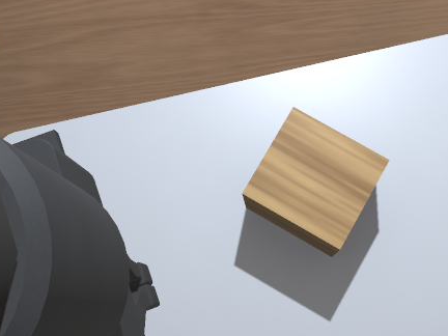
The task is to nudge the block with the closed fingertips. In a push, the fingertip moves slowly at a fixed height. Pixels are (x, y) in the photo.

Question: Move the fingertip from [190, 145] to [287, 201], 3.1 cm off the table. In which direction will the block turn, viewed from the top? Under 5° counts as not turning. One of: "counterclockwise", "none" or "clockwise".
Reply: counterclockwise

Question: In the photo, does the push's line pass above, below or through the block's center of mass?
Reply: Below it

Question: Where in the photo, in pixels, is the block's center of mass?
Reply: [313, 185]
